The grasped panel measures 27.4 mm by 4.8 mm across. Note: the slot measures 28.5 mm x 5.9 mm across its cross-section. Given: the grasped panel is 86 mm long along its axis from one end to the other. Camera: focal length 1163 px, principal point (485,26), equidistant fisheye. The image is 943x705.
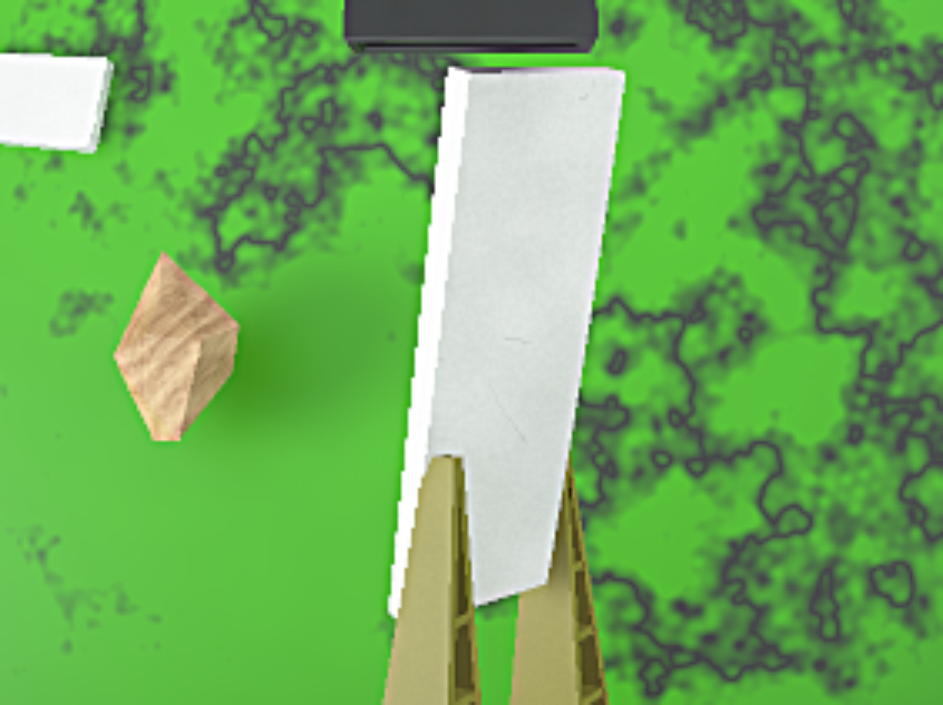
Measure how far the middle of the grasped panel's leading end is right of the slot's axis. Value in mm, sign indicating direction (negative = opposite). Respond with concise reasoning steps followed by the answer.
Tip at (540,69), slot at (470,47)
Gap along the axis ≈ 2.1 mm
Pushed straight in, it lands at (540,53)
Its miss has a component of 69.9 px right
Scale that way ≈ 7.43 px/mm
Offset = 69.9 / 7.43 = 9.4 mm
So: 9.4
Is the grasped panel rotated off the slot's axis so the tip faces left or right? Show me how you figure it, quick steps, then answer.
Tip at (540,69)
50 mm back along its center line: (497,402)
If it were straight, that would be at (542,436)
The difference has a component of 43.5 px left
At about 7.13 px/mm, that's 43.5 / 7.13 = 6.1 mm
Its back end leans asin(6.1 / 50) = 7° that way, so its tip points right
So: Right
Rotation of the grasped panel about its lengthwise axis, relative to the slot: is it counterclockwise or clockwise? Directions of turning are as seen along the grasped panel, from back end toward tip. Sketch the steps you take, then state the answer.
Across its tip, its midline runs from (458,69) to (614,69)
Matched to the slot, that would run from (441,57) to (639,80)
So it's rolled about 37° clockwise
So: Clockwise
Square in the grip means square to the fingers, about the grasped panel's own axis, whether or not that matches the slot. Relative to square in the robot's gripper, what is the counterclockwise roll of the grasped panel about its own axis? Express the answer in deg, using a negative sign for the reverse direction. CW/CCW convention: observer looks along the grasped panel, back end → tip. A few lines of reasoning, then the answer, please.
Across its tip, its midline runs from (458,69) to (614,69)
Square in the fingers, that would run from (483,76) to (590,63)
So it's rolled about 19° counterclockwise
So: 19
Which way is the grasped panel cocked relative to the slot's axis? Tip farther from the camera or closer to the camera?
Closer
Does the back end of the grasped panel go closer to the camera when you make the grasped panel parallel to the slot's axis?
Yes
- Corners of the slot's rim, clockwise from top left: (361,43), (580,43), (576,51), (366,51)
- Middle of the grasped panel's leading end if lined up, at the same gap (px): (470,63)
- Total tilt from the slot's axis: 19°
